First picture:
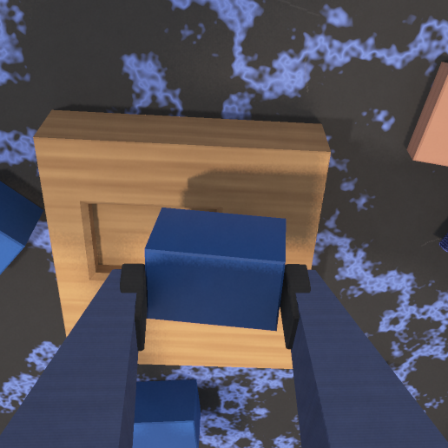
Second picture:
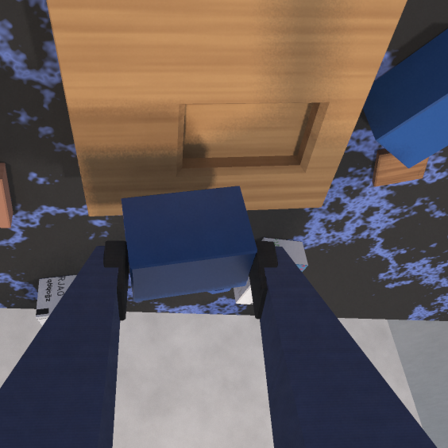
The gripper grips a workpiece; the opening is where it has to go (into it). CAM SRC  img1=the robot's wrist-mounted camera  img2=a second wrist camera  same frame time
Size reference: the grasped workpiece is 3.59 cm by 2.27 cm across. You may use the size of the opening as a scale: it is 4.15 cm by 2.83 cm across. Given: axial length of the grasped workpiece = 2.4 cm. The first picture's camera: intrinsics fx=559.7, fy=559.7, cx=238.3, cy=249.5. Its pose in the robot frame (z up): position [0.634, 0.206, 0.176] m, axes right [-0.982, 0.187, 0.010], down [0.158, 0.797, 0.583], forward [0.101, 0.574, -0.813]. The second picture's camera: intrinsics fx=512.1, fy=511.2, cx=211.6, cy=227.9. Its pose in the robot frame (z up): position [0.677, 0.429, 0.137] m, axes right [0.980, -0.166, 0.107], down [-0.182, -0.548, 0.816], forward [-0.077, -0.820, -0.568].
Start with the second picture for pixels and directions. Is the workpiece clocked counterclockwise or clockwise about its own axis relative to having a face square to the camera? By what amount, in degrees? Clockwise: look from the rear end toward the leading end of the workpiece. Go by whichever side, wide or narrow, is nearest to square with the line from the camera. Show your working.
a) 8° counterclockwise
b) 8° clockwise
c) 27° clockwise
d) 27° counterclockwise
Across its leading end, its midline runs from (124, 218) to (233, 205)
Square to the camera, that would run from (125, 222) to (233, 201)
So it's rolled about 8° clockwise
Final answer: b
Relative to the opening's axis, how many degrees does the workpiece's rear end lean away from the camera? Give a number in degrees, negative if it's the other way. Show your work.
Leading end at (180, 211)
20 mm back along its center line: (190, 266)
If it were straight, that would be at (184, 265)
The difference has a component of 2.6 px farther from the camera
At about 1.74 px/mm, that's 2.6 / 1.74 = 1.5 mm
Its rear end leans asin(1.5 / 20) = 4° that way, so its leading end points closer to the camera
Final answer: 4
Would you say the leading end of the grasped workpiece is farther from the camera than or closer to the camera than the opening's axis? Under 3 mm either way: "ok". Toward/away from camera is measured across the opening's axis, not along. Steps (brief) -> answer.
The second picture: leading end at (180, 211), opening at (248, 141)
The first picture: leading end at (222, 245), opening at (153, 245)
Let g be the gap along the axis, d the offset away from the second picture's camera, and s the offset to the right in the second picture
s ≈ -24.8 mm
In the second picture it looks 16.9 mm out along the axis: 0.73 g + 0.68 d + 0.07 s = 16.9
In the first picture it looks -3.9 mm out along the axis: 0.59 g - 0.76 d + 0.29 s = -3.9
Solving: g = 17.2 mm, d = 9.0 mm
Final answer: Farther
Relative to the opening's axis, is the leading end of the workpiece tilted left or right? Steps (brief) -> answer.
Leading end at (180, 211)
20 mm back along its center line: (190, 266)
If it were straight, that would be at (184, 265)
The difference has a component of 5.3 px right
At about 3.36 px/mm, that's 5.3 / 3.36 = 1.6 mm
Its rear end leans asin(1.6 / 20) = 5° that way, so its leading end points left
Final answer: Left
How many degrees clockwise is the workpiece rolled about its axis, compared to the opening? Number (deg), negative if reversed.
0
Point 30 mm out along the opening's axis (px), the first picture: (141, 304)
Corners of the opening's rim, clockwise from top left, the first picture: (86, 206), (216, 212), (213, 280), (94, 276)
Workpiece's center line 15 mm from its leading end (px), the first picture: (216, 273)
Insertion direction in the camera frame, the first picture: [-0.01, -0.58, 0.81]
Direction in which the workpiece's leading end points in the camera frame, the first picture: [0.08, -0.53, 0.85]
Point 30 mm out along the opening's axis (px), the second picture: (263, 216)
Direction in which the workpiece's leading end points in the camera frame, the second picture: [-0.19, -0.84, 0.50]
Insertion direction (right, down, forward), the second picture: [-0.11, -0.82, 0.57]
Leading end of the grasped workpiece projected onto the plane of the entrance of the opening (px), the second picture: (176, 171)
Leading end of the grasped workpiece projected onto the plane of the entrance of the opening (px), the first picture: (222, 215)
